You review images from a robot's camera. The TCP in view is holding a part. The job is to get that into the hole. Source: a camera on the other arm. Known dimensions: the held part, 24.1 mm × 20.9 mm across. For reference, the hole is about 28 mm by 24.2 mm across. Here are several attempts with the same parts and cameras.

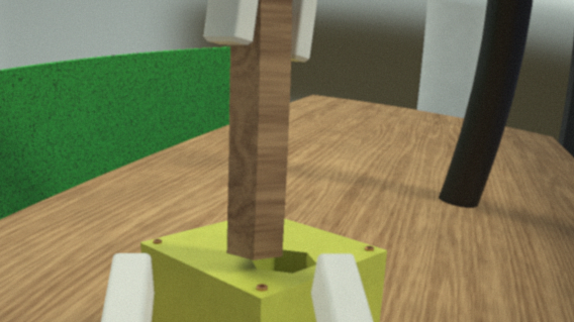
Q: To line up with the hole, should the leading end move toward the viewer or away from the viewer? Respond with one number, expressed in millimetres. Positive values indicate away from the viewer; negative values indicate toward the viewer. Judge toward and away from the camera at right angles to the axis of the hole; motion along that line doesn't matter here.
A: 5
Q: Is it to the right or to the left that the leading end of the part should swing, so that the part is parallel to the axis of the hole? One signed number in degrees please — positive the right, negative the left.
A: 2.0
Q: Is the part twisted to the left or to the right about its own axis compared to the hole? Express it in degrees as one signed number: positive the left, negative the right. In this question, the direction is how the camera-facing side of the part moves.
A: 15.1
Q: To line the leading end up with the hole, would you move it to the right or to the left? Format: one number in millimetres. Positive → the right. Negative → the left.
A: 11
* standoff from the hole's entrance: 6 mm

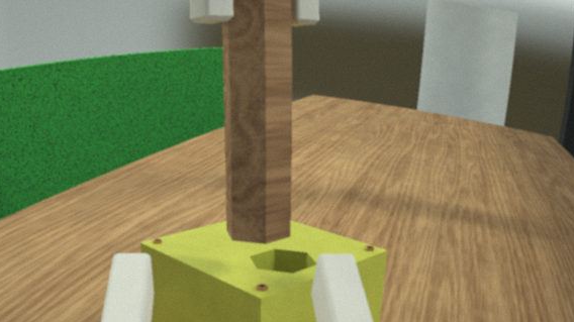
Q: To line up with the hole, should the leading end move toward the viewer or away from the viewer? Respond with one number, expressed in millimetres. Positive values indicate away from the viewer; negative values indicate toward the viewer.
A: 15
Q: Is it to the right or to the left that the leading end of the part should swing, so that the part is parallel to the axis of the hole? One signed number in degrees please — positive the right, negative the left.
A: 0.0
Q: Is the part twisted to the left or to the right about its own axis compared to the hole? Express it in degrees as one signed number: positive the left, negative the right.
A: -0.2
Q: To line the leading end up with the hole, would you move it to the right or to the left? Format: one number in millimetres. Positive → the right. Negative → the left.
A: 10
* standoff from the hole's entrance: 16 mm

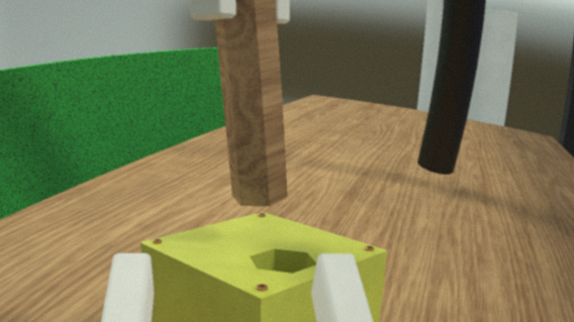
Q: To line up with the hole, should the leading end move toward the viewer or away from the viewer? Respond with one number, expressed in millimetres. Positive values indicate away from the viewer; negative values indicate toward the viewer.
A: -25
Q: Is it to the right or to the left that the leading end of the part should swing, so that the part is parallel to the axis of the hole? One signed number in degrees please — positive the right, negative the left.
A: -3.5
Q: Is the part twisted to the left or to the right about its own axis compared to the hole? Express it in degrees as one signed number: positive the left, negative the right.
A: -7.1
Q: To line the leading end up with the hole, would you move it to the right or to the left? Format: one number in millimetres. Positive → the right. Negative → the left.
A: 10
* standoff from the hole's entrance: 20 mm

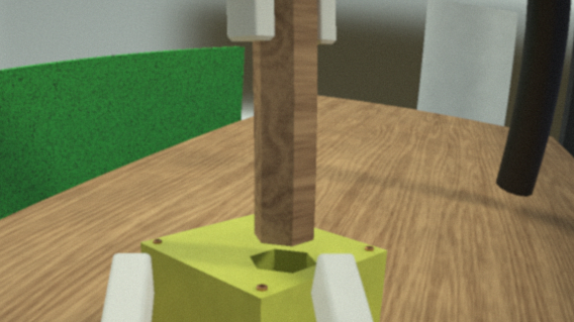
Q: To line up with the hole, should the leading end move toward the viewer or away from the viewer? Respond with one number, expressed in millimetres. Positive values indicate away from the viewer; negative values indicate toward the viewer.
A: 0
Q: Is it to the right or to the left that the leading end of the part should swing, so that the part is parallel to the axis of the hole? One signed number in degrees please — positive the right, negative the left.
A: 0.0
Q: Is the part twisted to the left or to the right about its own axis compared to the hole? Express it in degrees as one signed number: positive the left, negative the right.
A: 0.0
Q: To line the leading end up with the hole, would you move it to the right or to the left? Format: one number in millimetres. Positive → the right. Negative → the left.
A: 0
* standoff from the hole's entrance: 10 mm

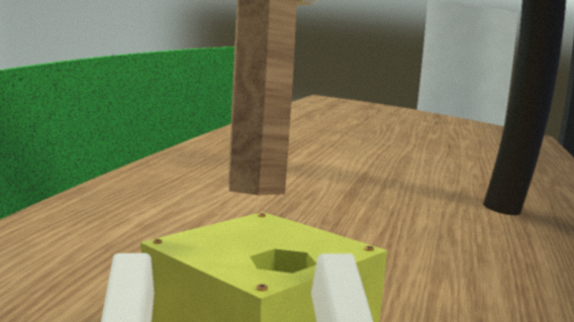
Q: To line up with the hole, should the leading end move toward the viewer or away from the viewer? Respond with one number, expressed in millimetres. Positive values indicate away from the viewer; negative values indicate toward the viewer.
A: -1
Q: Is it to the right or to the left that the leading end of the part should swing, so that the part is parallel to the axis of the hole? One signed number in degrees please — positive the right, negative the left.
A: 3.6
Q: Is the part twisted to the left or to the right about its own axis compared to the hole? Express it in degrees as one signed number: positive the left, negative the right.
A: 7.4
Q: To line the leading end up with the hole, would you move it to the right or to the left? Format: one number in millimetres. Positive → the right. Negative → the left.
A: 11
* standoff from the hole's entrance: 28 mm

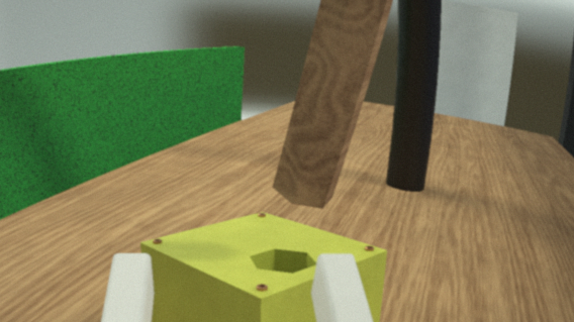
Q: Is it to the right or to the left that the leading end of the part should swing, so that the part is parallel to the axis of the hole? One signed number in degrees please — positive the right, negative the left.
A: 13.7
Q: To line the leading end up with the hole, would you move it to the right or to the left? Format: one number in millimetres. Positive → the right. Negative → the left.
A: -7
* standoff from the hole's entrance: 28 mm

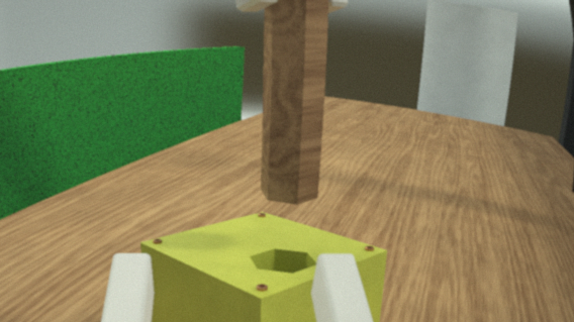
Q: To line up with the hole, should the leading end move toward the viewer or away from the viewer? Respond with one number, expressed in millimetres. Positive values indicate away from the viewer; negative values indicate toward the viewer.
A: -15
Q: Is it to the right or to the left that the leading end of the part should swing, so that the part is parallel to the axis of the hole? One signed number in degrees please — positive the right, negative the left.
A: 2.0
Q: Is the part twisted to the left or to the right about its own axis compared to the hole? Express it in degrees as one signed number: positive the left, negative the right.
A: -0.4
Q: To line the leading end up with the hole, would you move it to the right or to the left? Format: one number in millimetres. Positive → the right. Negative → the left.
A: -2
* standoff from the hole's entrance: 24 mm

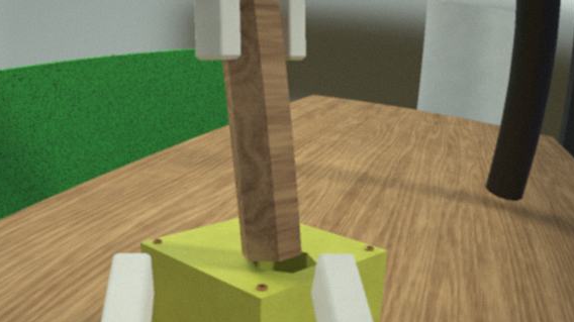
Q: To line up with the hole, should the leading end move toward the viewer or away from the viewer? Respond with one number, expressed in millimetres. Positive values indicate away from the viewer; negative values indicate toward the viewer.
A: 4
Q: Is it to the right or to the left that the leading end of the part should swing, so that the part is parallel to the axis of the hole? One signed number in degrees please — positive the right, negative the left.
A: -5.4
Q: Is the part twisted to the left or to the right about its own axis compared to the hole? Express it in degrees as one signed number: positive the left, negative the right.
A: 0.0
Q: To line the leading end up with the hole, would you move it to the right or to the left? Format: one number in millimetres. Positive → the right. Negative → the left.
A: 5
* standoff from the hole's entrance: 4 mm
